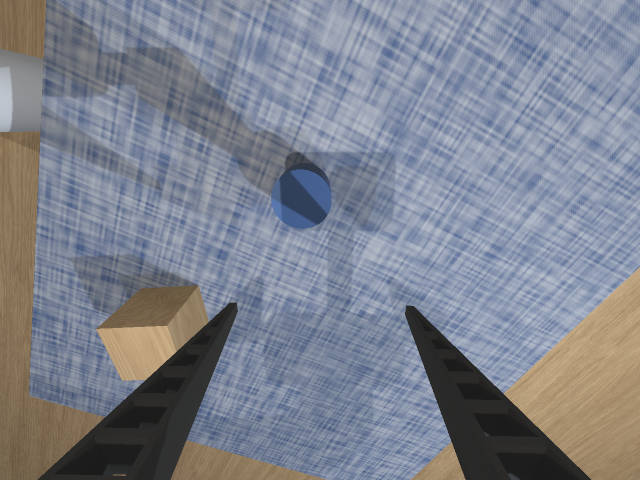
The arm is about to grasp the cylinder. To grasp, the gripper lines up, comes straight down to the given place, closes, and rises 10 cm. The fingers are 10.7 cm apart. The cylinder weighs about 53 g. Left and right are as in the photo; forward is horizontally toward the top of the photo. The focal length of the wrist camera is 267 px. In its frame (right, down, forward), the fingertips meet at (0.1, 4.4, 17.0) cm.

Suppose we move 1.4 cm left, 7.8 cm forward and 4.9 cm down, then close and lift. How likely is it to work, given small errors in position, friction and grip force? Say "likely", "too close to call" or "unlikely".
unlikely

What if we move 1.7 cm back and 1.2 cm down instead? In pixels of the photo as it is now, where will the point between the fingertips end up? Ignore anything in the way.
(321, 317)

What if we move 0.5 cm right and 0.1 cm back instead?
(328, 310)
